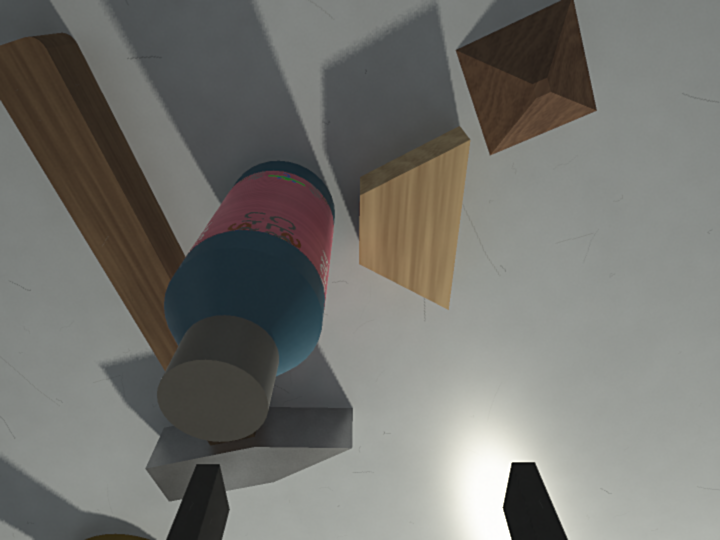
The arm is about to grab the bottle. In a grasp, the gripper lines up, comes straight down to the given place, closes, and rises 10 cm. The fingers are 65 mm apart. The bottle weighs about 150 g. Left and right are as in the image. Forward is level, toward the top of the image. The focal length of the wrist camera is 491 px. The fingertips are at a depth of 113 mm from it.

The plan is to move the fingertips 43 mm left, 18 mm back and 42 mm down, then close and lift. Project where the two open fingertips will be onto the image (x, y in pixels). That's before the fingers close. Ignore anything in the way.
(132, 412) and (333, 410)

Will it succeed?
No
